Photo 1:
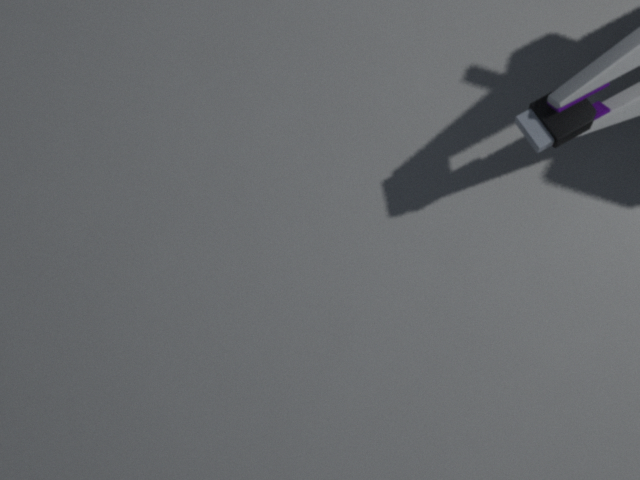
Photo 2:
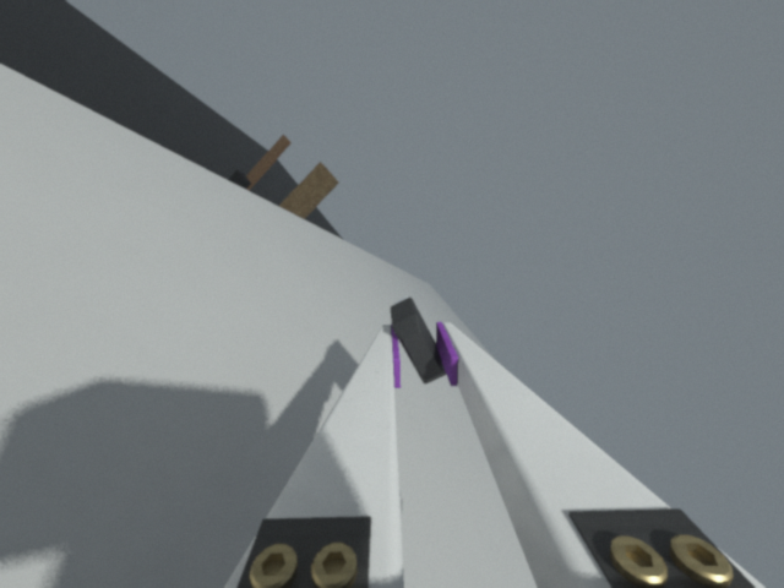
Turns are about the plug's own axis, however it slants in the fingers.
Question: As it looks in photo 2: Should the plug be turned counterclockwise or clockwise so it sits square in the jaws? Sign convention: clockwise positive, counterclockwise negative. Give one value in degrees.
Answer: 26
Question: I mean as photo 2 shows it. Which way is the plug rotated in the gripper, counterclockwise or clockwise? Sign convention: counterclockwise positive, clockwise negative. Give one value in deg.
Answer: 26
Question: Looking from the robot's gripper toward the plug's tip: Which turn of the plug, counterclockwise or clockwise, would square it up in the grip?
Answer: clockwise
